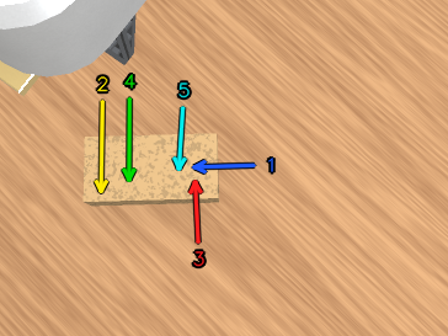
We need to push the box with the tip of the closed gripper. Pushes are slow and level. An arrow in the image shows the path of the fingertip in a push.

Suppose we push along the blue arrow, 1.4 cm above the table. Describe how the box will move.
It slides along with almost no turn.
